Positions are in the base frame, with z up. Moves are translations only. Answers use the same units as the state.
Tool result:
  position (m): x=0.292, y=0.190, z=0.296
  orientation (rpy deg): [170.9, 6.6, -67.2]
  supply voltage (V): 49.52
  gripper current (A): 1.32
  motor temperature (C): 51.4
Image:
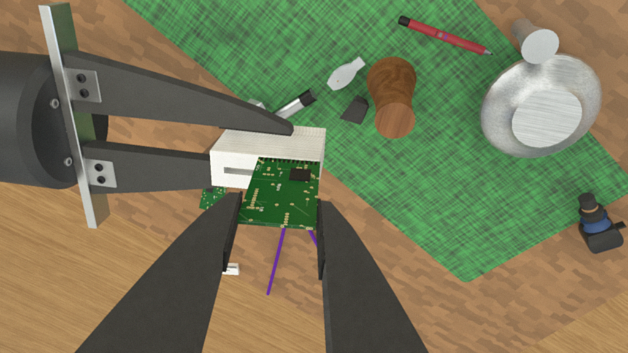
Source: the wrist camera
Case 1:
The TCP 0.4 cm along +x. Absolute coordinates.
x=0.296, y=0.190, z=0.296
